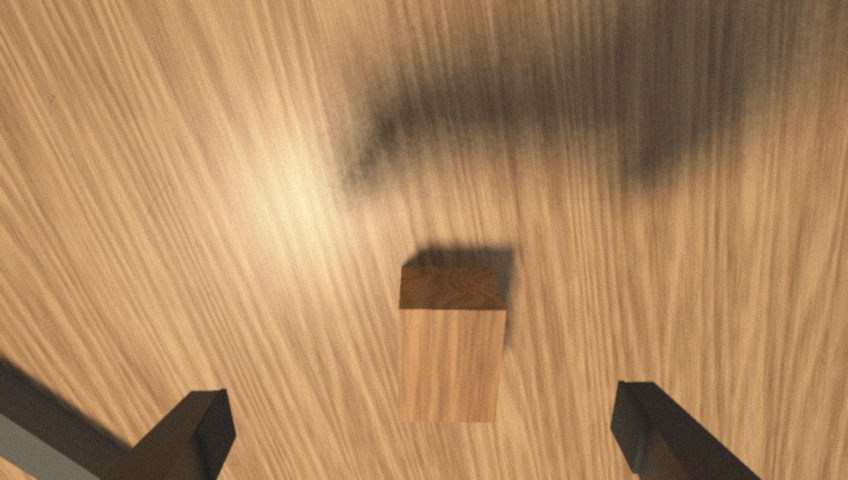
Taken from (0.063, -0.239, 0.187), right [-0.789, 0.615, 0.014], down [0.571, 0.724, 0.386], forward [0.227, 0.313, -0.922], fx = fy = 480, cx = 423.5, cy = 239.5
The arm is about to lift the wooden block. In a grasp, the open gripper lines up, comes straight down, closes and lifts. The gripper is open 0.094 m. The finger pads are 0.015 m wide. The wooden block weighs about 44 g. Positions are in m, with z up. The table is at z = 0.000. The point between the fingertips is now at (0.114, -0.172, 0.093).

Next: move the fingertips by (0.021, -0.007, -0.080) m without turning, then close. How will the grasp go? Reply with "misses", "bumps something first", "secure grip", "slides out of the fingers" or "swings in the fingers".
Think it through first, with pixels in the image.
Open fingertips: (254, 285) and (485, 281)
Their height above the table: 0.013 m
Way in: a finger hits the wooden block at (494, 310).
Answer: bumps something first

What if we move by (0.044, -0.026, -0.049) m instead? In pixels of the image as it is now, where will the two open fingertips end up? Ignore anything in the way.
(138, 327) and (411, 322)

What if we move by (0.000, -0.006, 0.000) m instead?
(214, 397) and (601, 389)

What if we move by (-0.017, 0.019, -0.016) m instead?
(344, 382) and (677, 376)

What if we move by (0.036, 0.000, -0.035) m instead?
(193, 390) and (478, 384)

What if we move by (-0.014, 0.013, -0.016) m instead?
(322, 374) and (657, 367)

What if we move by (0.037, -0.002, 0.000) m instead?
(128, 476) and (487, 468)
